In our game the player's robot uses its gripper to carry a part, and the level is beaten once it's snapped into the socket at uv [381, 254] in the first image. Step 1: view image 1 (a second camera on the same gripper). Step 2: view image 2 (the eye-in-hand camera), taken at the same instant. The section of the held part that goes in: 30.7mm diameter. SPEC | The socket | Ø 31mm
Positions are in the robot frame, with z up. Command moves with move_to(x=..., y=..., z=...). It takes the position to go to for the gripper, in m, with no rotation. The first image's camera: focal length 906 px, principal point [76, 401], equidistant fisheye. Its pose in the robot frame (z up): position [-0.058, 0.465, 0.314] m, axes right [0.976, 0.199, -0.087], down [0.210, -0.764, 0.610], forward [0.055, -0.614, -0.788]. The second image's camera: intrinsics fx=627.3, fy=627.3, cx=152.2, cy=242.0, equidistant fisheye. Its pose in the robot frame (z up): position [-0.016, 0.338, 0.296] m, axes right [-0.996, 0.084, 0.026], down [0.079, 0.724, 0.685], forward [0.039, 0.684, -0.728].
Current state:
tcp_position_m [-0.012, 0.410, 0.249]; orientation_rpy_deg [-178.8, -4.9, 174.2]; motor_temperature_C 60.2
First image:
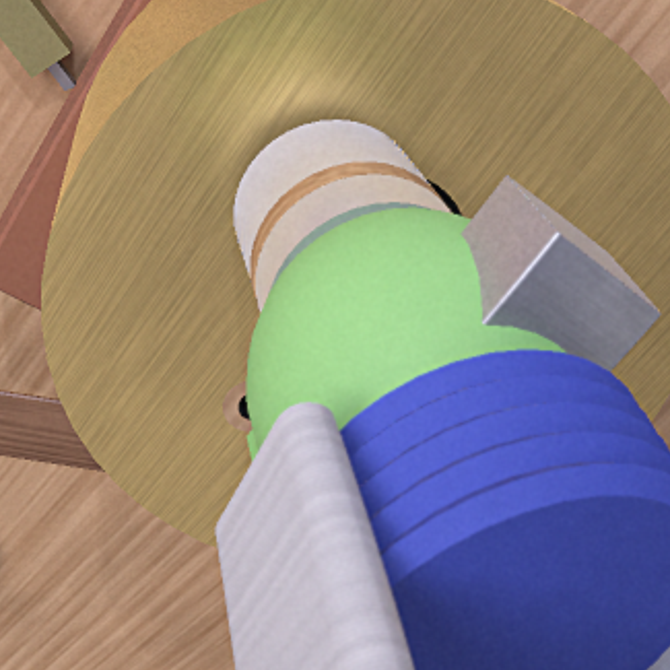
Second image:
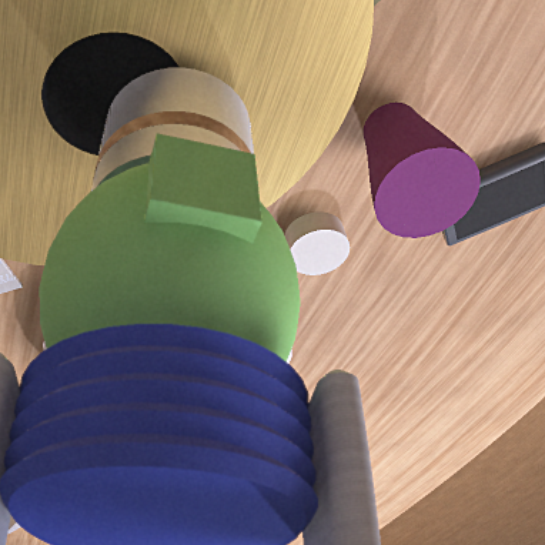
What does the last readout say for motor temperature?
60.2 C
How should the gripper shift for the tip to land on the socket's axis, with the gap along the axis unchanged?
move_to(x=0.001, y=0.403, z=0.249)
